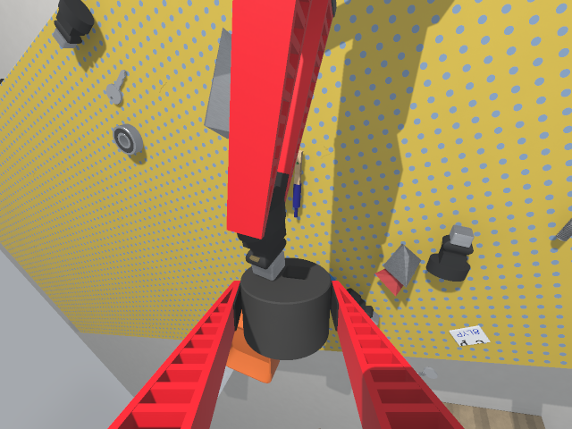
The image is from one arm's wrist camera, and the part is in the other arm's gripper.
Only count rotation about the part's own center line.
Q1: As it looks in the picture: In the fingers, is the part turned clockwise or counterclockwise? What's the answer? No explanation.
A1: clockwise
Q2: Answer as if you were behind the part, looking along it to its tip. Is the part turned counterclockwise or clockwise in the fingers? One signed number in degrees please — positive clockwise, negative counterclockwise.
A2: 18.5
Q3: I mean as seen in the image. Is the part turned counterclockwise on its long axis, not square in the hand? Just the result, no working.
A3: no
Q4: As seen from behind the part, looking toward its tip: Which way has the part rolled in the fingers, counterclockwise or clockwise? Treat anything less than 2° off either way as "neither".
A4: clockwise
